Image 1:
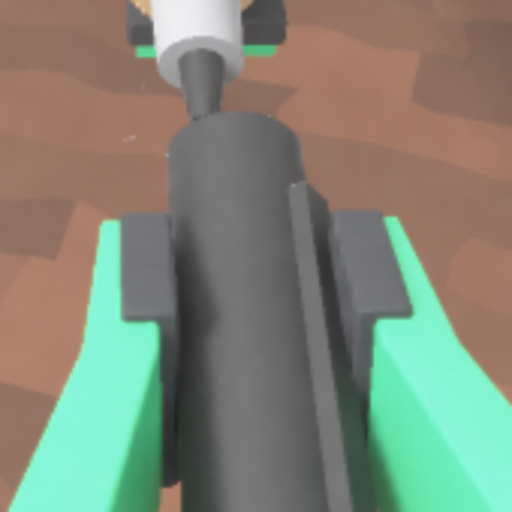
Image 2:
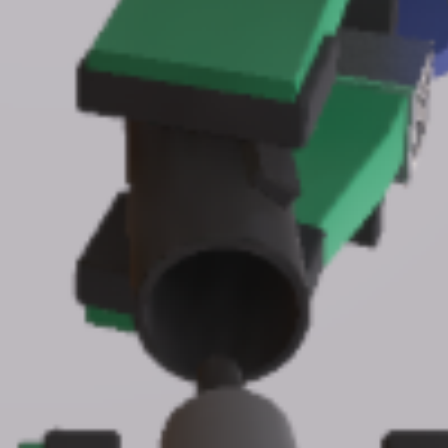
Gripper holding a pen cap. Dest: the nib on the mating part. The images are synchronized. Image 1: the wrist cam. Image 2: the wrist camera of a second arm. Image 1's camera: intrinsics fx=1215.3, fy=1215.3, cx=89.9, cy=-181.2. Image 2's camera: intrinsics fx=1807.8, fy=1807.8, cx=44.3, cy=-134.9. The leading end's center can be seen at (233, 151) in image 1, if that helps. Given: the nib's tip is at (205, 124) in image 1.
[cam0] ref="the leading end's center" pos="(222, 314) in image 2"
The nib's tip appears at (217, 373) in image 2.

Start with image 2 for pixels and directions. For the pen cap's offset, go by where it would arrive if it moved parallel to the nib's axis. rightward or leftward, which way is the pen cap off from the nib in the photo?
rightward

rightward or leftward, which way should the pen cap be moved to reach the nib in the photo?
leftward

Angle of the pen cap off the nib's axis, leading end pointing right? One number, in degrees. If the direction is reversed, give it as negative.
-1

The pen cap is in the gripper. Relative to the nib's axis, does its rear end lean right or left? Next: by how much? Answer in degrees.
Right, 1 deg

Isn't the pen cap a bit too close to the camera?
Yes
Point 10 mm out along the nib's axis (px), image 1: (210, 187)
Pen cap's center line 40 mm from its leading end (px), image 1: (262, 461)
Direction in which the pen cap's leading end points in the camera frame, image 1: [0.01, -0.63, 0.78]
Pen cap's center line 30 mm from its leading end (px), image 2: (203, 162)
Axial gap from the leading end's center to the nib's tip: 0.0050 m
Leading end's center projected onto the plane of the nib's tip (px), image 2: (226, 344)
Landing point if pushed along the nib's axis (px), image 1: (230, 120)
